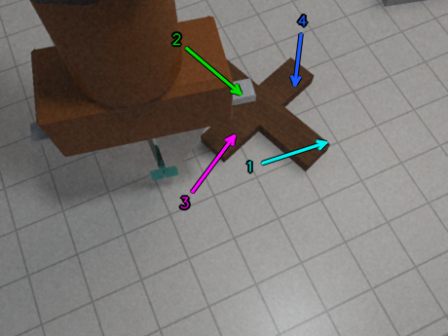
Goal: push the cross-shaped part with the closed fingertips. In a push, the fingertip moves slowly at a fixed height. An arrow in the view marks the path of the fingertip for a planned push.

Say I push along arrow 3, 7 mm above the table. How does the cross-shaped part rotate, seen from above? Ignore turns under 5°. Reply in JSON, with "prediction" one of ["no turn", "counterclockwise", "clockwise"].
{"prediction": "no turn"}
